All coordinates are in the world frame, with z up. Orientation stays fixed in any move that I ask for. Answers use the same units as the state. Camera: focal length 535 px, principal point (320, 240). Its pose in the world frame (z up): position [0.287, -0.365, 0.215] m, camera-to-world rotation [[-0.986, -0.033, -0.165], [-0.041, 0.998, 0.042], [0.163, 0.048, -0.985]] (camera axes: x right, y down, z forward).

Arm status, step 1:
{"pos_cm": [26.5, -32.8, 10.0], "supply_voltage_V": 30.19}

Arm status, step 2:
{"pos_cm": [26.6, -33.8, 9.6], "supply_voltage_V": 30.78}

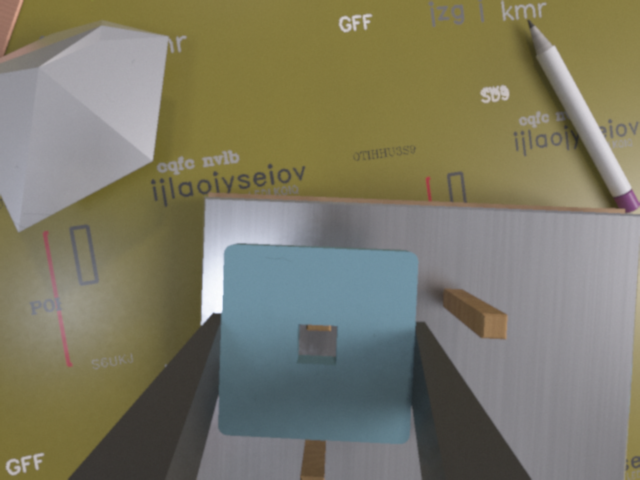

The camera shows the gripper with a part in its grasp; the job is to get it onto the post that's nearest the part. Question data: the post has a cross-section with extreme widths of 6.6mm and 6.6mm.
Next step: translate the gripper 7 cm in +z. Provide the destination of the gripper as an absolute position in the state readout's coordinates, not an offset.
[26.6, -33.8, 16.6]

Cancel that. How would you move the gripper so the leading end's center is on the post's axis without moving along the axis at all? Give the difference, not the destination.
[0.0, 0.0, 0.0]

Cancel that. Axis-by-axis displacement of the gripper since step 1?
[0.1, -1.0, -0.4]
